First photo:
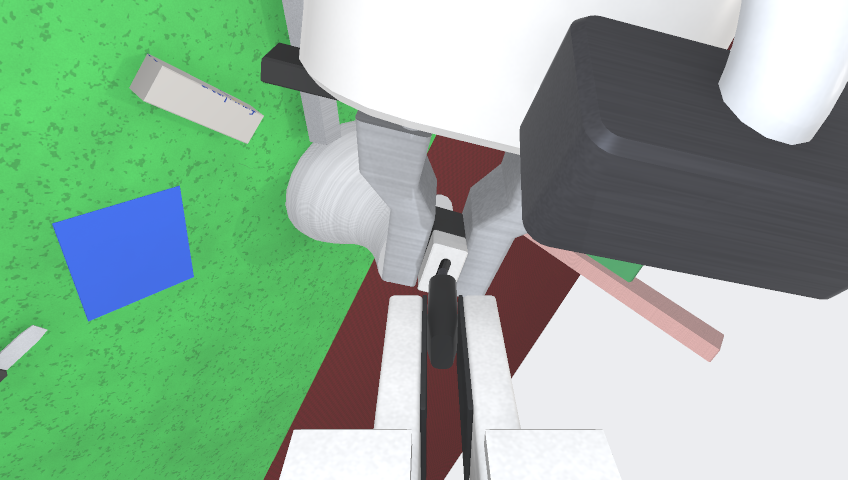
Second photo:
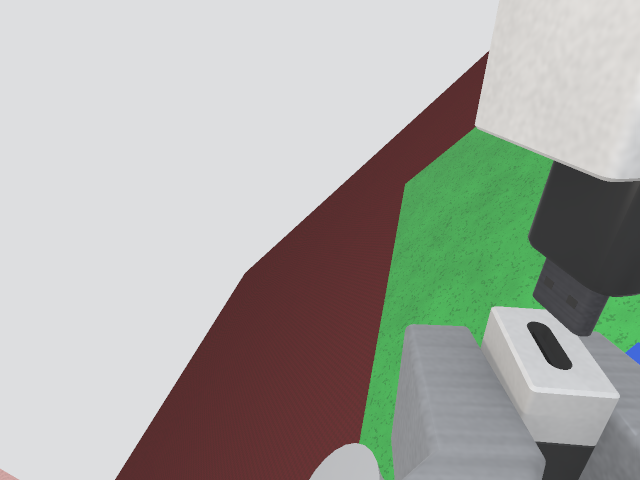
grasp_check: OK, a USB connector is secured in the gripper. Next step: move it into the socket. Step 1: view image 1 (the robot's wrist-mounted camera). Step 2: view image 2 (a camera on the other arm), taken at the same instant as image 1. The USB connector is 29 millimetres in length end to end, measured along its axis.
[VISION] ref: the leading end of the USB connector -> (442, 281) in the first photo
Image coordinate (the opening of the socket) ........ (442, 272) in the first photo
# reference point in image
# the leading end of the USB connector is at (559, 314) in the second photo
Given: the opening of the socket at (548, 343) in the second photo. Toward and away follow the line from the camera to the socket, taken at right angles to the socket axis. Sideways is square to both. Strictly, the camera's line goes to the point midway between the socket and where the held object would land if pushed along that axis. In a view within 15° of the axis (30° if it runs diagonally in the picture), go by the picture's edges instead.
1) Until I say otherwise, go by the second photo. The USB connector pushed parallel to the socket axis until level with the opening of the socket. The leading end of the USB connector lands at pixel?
(548, 344)
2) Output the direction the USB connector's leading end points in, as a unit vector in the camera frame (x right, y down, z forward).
[-0.06, 0.87, 0.48]
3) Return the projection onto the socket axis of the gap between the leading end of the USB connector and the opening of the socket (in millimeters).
4.5 mm
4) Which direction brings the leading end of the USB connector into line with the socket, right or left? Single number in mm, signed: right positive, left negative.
0.0
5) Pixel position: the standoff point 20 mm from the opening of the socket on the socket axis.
(604, 189)
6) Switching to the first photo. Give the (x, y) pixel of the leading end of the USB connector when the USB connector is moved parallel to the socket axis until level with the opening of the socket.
(442, 272)
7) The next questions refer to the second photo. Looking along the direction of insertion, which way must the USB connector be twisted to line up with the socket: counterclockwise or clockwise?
clockwise
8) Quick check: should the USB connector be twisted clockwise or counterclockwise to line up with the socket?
clockwise
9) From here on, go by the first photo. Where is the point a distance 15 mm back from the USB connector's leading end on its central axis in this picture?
(442, 314)
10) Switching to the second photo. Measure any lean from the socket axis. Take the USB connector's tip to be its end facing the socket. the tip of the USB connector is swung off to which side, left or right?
left
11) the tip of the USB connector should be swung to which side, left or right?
right
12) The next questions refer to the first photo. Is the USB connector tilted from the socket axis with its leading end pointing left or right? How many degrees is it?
right, 1°
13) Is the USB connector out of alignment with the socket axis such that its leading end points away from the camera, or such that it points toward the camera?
away
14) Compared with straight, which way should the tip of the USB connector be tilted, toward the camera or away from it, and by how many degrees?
Toward the camera, 2°
